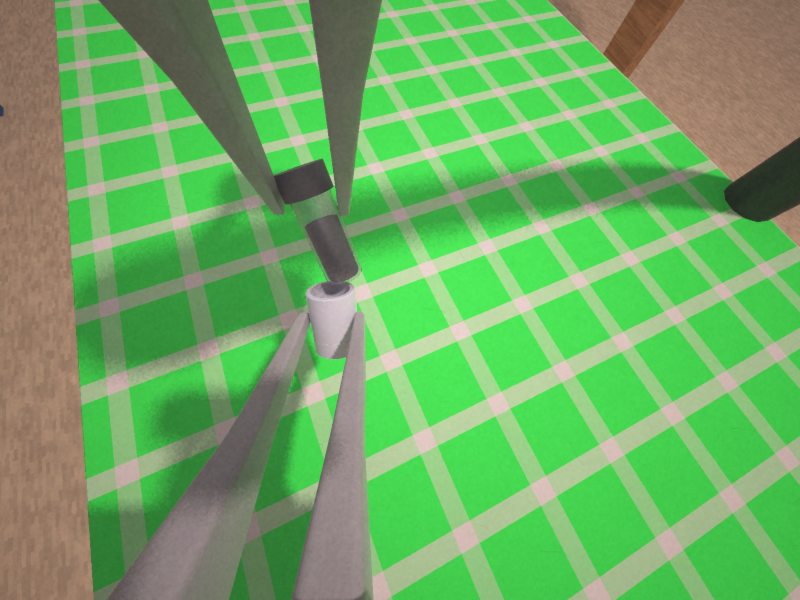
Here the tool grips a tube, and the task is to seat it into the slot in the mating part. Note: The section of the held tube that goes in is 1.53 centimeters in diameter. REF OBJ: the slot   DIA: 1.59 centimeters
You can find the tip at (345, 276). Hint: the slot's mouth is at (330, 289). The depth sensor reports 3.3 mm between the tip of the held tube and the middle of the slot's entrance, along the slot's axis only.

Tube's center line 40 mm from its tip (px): (302, 178)
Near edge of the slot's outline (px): (330, 297)
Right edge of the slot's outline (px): (350, 287)
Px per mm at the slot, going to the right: 2.5
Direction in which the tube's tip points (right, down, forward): [0.28, 0.82, 0.51]
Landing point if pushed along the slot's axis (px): (346, 283)
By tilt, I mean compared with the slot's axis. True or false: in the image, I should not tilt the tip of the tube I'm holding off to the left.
False
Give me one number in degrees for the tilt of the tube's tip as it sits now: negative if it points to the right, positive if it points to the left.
-16°
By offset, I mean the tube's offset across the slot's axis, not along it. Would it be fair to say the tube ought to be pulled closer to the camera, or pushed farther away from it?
pulled
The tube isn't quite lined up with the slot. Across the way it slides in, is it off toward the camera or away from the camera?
away
